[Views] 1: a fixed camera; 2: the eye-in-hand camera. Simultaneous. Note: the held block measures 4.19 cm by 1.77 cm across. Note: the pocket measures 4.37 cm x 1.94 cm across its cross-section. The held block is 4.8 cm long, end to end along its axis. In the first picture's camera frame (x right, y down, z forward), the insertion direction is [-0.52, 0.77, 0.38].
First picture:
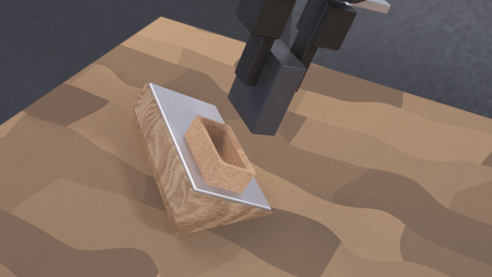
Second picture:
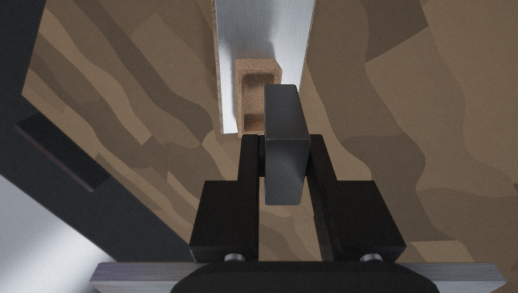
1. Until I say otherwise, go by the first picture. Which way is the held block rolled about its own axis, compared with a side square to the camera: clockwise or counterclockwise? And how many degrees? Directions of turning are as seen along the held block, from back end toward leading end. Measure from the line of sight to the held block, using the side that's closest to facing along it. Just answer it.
35.9° counterclockwise
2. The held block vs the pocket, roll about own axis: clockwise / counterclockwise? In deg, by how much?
3.3° counterclockwise
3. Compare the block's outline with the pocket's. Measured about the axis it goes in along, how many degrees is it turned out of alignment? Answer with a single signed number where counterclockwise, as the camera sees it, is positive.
+3.3 degrees
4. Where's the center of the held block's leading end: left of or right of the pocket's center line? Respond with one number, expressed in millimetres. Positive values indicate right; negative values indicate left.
3.4
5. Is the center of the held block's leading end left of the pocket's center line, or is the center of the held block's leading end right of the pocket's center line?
Right
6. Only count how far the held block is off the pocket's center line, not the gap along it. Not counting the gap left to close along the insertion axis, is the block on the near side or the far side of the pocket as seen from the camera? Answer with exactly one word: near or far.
far
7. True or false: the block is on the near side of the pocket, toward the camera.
False
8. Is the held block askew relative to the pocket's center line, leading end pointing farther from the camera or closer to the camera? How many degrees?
6.3° farther
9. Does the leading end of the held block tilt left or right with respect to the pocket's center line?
Right
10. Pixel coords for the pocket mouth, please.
[225, 143]
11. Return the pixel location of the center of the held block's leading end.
[250, 115]
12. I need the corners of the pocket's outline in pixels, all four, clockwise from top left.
[203, 119], [227, 127], [249, 168], [224, 160]
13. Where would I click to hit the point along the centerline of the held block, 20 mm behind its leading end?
[262, 89]
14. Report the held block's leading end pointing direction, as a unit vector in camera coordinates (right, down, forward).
[-0.36, 0.80, 0.47]
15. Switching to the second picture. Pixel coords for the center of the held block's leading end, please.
[278, 117]
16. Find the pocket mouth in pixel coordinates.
[258, 106]
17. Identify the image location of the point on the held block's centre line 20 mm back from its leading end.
[280, 137]
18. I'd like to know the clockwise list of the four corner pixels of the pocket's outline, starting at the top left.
[244, 75], [275, 75], [270, 131], [244, 133]
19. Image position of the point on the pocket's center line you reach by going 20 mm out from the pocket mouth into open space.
[264, 123]
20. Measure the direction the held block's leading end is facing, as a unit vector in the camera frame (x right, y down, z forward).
[0.00, -0.64, 0.77]
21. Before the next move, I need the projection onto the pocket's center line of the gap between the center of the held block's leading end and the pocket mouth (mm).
21.4
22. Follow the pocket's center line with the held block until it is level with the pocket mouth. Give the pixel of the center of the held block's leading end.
[270, 99]
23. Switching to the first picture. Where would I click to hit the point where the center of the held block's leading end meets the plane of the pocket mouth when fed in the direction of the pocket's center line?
[233, 141]
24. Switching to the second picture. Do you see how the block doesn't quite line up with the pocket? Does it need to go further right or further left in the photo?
It needs to go further left.
